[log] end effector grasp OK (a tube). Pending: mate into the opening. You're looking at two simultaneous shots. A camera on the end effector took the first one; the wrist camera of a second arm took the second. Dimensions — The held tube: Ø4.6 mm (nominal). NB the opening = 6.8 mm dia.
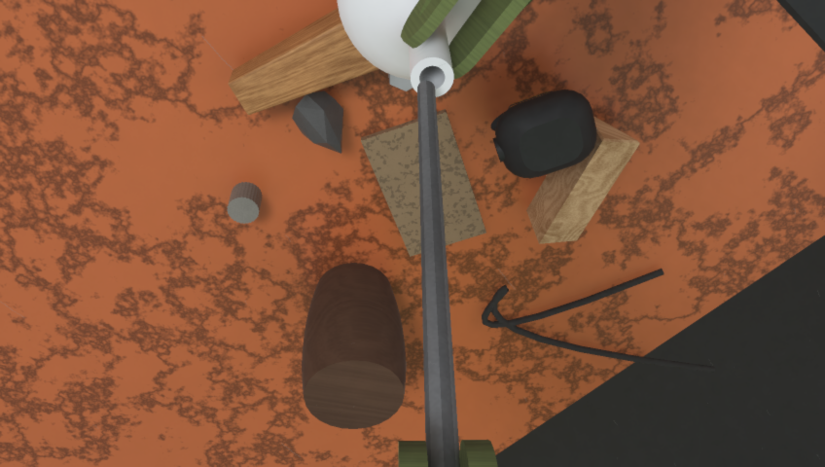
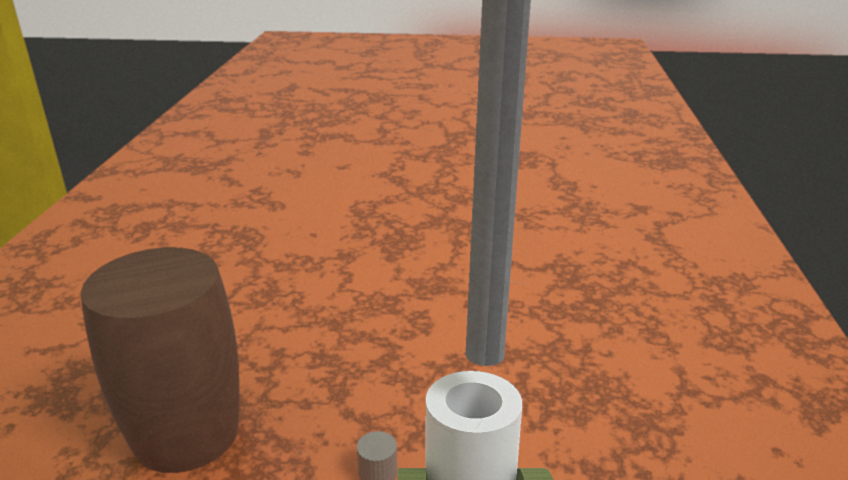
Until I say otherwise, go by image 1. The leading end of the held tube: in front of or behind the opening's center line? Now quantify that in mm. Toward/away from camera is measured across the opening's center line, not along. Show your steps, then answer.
Image 1: leading end at (426, 88), opening at (432, 77)
Image 2: leading end at (484, 354), opening at (473, 399)
Let g be the gap along the axis, d the offset away from image 1's camera, and s the offset to the right in image 1
s ≈ -1.8 mm
In image 1 it looks 2.5 mm out along the axis: 0.43 g + 0.9 d + 0.01 s = 2.5
In image 2 it looks 5.3 mm out along the axis: 0.78 g + 0.4 d - 0.48 s = 5.3
Solving: g = 5.6 mm, d = 0.1 mm
=> 0.1 mm behind

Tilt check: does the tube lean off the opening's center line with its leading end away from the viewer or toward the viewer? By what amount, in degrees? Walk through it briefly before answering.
If it were straight, the tube would be seen about 26° from end-on
It's seen about 26° from end-on
Its back end leans 26 - 26 = 0°
=> 0°

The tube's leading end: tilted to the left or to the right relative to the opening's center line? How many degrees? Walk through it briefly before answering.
Leading end at (426, 88)
50 mm back along its center line: (431, 202)
If it were straight, that would be at (437, 200)
The difference has a component of 6.1 px to the left
At about 5.0 px/mm, that's 6.1 / 5.0 = 1.2 mm
Its back end leans asin(1.2 / 50) = 1° that way, so its leading end points to the right
=> 1° right
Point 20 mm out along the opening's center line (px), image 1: (436, 114)
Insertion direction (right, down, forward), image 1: [-0.03, -0.62, 0.79]
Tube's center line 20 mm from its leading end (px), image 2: (494, 194)
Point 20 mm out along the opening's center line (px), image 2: (480, 249)
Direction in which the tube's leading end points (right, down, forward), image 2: [-0.01, 0.91, 0.42]
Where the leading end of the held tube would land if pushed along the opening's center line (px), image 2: (483, 392)
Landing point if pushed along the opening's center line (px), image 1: (425, 79)

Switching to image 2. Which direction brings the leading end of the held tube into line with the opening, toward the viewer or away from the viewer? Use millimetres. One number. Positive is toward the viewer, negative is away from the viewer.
1.5
